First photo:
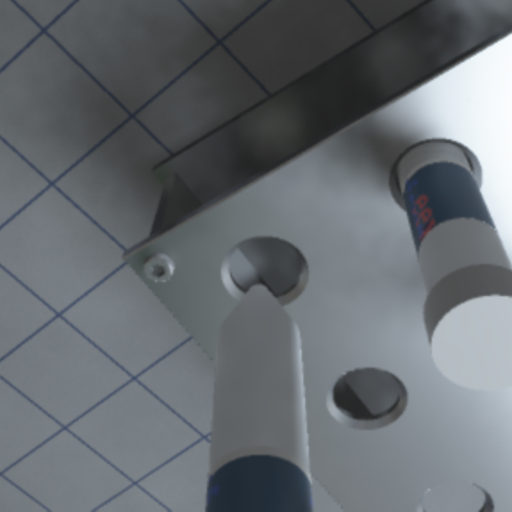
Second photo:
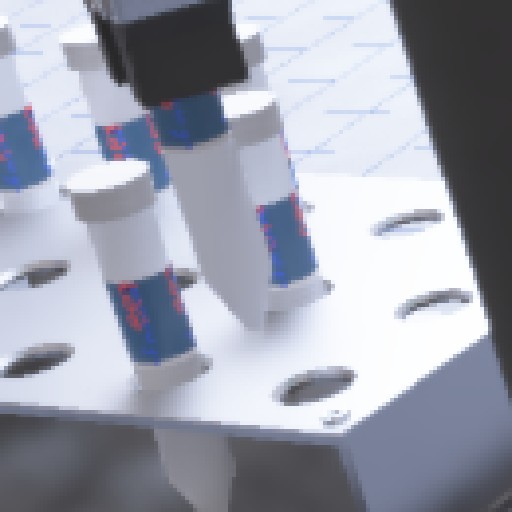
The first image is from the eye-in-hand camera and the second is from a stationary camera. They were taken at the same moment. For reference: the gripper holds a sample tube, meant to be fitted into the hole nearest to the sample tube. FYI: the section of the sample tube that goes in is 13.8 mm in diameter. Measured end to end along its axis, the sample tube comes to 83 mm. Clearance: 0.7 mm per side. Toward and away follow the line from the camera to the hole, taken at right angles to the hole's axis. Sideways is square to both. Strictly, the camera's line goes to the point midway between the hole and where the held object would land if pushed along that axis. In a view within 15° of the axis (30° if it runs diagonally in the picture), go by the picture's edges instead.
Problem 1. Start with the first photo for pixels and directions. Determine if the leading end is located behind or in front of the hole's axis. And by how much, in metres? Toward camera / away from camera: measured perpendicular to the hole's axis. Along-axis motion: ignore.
0.008 m in front

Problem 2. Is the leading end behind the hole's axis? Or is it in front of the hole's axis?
in front

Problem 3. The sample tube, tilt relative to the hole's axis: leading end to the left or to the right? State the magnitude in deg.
2.5° left

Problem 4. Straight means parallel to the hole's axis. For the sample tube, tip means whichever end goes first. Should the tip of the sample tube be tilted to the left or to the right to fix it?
The tip should be tilted to the right.
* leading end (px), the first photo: [258, 292]
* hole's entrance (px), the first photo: [265, 273]
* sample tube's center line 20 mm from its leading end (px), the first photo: [258, 371]
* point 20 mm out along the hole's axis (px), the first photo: [261, 340]
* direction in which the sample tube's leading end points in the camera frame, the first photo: [-0.02, -0.38, 0.92]
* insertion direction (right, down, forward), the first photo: [0.03, -0.38, 0.92]
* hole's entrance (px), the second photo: [314, 385]
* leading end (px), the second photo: [255, 327]
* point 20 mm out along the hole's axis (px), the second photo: [288, 299]
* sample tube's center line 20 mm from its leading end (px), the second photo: [227, 238]
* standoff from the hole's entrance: 0.017 m
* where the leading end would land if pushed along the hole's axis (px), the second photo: [277, 399]
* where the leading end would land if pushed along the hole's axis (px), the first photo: [262, 240]

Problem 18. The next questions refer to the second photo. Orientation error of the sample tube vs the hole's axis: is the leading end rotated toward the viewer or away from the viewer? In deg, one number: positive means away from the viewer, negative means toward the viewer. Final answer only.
-2.5

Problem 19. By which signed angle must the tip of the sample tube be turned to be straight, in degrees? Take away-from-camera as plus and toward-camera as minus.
+2.5°
